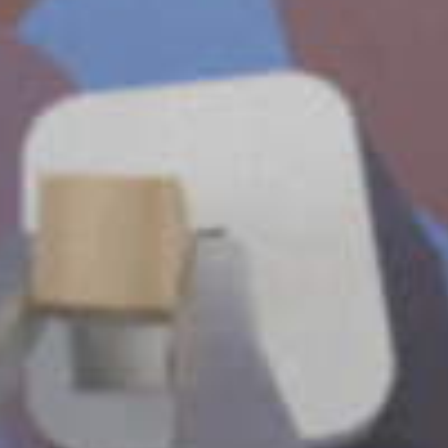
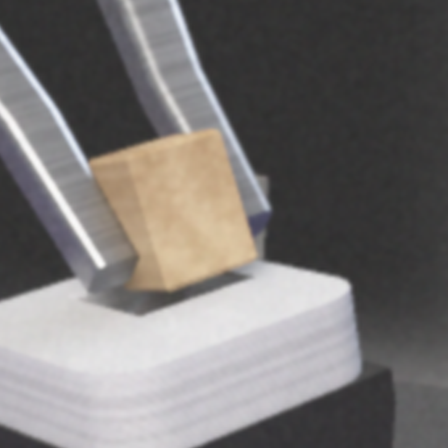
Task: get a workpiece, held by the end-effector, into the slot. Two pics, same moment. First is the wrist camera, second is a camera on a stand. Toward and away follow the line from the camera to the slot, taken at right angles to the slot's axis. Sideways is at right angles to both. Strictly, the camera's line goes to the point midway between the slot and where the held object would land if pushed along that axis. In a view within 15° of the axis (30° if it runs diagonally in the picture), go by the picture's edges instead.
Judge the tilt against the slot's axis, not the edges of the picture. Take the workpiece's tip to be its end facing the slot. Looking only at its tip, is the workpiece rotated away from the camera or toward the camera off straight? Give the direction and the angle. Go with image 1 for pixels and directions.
Away from the camera, 10.3°
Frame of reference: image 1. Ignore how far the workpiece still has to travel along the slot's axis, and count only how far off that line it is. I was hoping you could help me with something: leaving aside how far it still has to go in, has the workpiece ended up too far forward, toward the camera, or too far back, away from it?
back
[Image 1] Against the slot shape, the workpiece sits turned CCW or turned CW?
CW
